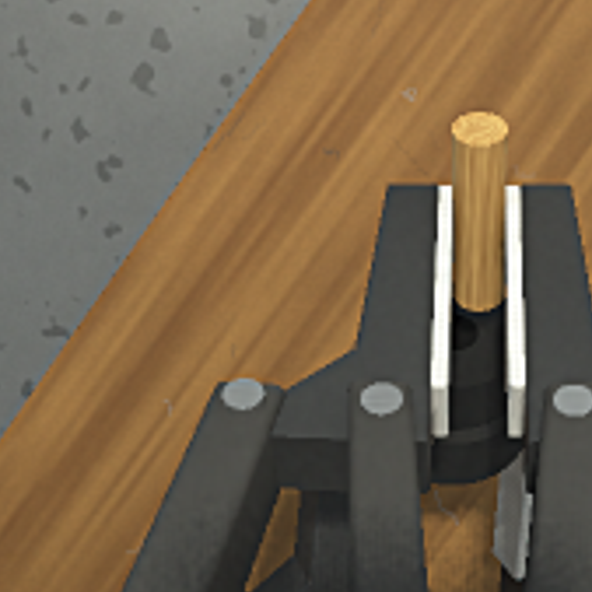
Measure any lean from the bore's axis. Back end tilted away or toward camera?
away
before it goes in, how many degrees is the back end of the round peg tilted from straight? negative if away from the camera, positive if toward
-2°
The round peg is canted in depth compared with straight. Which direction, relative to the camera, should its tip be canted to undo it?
Away from the camera
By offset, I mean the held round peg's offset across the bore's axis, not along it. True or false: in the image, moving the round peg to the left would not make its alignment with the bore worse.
True
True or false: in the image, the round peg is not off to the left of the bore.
True
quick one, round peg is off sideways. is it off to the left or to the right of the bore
to the right
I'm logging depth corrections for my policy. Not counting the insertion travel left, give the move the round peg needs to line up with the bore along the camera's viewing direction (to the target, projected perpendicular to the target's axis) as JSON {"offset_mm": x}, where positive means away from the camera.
{"offset_mm": 3}
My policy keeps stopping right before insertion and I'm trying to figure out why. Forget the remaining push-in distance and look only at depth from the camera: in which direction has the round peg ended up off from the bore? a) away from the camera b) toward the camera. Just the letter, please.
b
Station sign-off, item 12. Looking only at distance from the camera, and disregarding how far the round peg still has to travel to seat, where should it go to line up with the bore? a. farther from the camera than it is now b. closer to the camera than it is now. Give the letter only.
a
